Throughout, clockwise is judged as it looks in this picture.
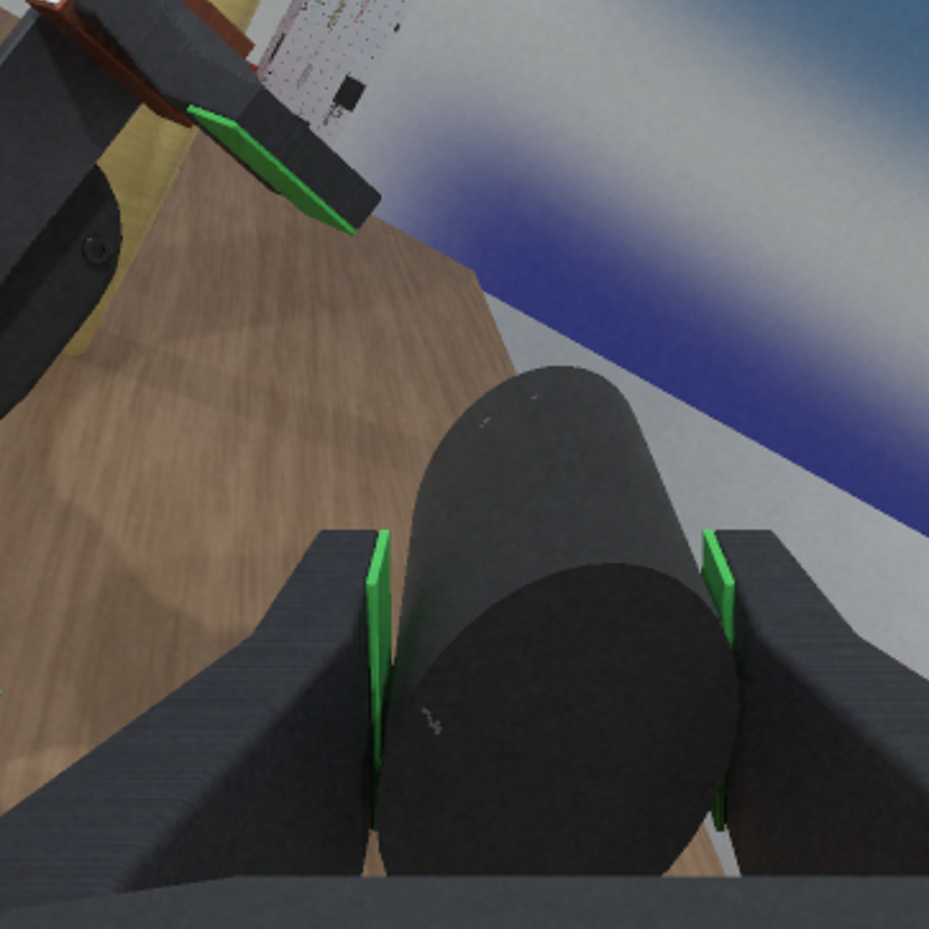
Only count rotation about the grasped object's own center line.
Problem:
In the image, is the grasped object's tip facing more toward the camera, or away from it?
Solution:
away
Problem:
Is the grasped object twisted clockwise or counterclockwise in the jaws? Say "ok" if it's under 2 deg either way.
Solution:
clockwise
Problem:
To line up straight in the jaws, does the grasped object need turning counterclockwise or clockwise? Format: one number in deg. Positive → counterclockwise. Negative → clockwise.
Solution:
31
